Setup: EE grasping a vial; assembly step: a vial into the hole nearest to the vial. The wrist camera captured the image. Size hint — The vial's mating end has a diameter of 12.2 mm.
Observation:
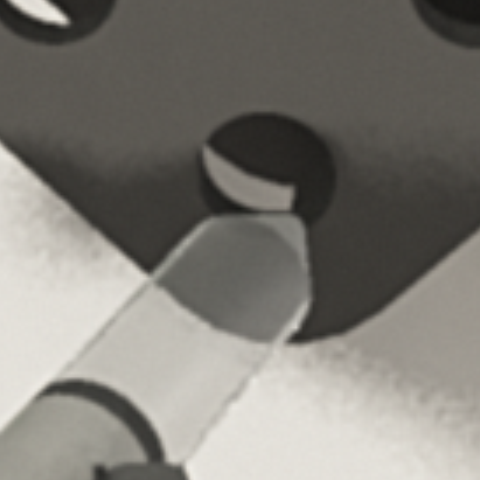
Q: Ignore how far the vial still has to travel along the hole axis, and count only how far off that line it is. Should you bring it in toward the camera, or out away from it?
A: Out away from it
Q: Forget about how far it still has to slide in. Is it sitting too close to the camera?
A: Yes
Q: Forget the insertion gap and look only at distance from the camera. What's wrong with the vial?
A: Too close to the camera.
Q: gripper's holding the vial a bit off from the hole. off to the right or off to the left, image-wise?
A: to the right
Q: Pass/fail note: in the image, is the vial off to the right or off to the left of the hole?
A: Off to the right
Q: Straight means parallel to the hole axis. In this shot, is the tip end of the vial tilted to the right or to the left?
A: It's tilted to the right.
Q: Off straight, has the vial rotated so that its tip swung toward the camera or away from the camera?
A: Toward the camera
